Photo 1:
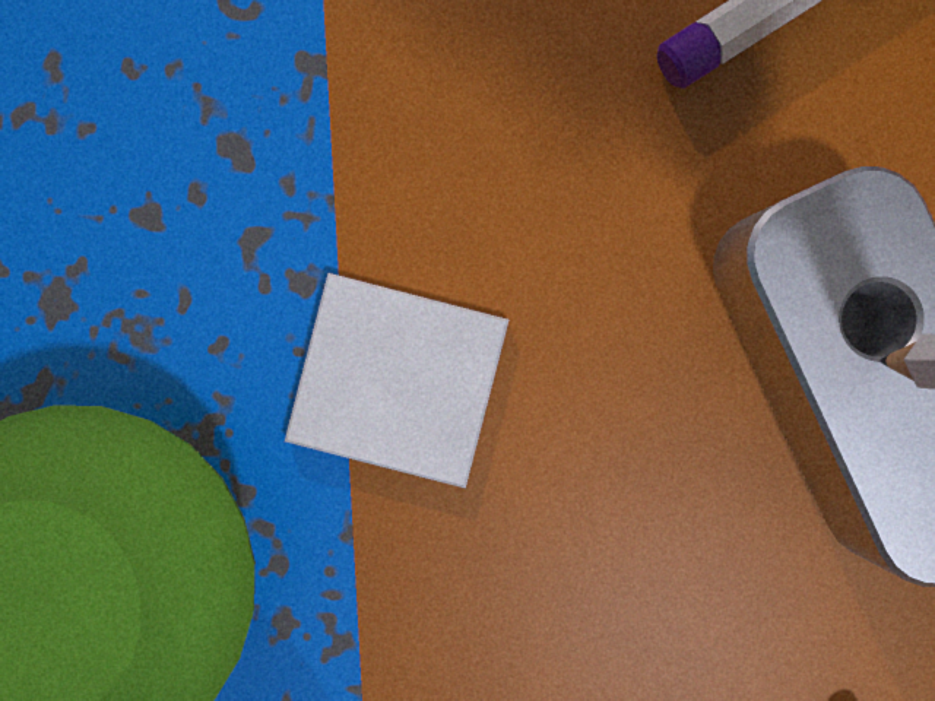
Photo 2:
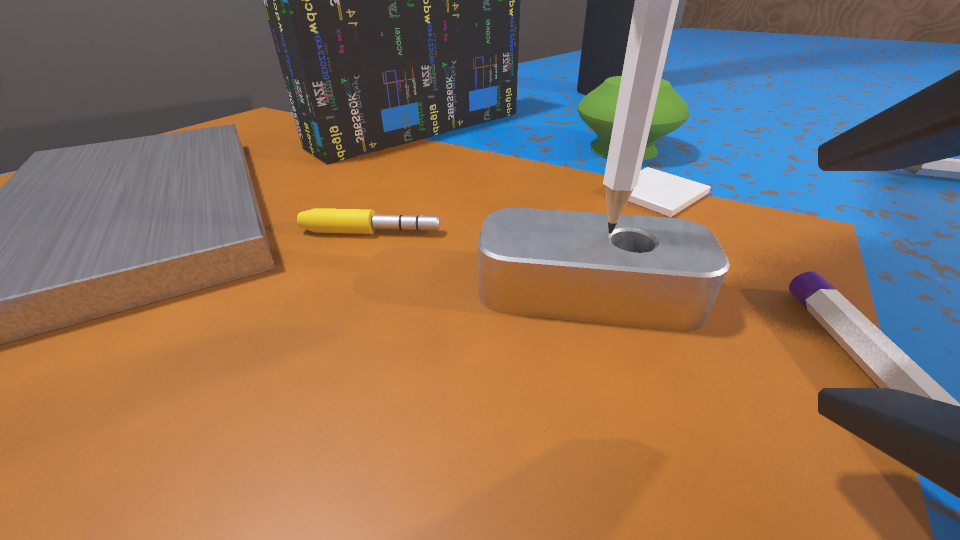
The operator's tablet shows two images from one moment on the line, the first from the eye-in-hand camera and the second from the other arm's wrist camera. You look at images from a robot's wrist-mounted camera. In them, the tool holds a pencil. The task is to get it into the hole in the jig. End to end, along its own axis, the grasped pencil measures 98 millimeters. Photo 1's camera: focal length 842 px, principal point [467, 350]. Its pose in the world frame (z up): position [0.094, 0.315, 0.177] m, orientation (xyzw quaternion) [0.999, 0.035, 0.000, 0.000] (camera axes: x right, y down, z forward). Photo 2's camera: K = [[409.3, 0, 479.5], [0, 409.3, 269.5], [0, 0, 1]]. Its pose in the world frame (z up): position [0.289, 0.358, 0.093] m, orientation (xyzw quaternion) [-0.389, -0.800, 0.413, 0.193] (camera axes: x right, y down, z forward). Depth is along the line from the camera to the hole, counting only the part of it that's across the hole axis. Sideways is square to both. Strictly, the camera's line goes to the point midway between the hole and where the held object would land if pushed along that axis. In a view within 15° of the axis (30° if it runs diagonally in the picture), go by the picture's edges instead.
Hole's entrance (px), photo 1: [881, 319]
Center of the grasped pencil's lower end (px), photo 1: [882, 360]
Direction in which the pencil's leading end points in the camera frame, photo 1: [0.00, 0.00, 1.00]
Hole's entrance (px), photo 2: [633, 239]
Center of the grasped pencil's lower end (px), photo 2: [610, 232]
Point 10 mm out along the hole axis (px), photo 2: [639, 212]
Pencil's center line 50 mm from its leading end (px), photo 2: [643, 67]
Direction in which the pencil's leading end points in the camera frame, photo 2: [0.01, 0.81, 0.58]
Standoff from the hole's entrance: 0.1 mm
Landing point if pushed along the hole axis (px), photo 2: [610, 233]
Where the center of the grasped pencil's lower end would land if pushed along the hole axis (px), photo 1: [882, 360]

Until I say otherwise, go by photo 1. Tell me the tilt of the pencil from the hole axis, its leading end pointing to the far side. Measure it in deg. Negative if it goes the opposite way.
0

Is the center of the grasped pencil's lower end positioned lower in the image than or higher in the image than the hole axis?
Lower

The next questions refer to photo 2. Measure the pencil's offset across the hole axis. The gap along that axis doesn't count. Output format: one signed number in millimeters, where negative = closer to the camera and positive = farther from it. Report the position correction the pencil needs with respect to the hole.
-1.6

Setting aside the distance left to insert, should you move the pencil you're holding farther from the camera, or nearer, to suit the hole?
Nearer
